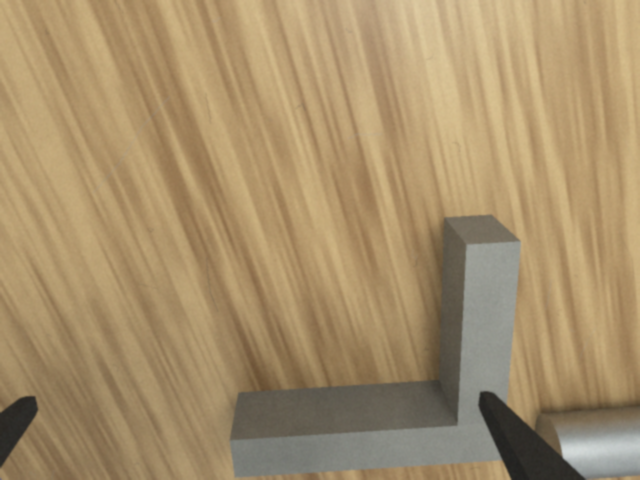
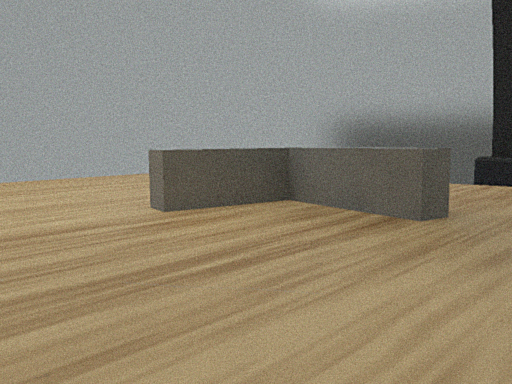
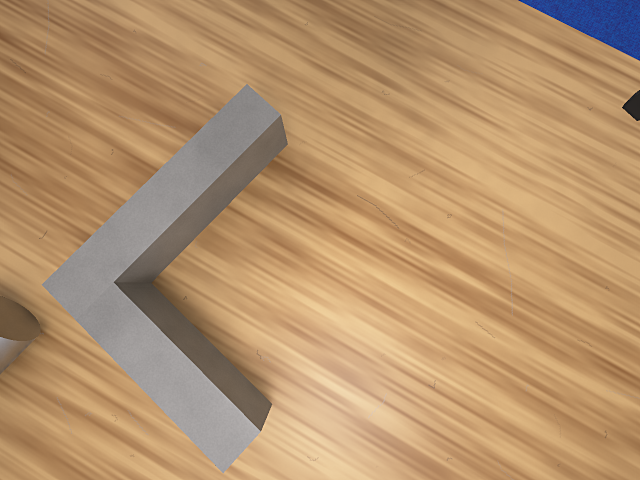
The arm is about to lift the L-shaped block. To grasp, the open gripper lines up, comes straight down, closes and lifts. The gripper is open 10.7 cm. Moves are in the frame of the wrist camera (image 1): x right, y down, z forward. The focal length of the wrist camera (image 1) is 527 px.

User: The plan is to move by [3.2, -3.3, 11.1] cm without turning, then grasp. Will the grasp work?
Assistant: No

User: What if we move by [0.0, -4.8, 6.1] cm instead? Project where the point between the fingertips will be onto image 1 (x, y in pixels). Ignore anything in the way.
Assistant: [280, 215]

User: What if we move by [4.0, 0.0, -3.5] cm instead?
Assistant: [465, 461]

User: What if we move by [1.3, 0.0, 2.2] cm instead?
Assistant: [316, 377]

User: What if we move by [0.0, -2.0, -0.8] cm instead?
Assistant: [255, 323]
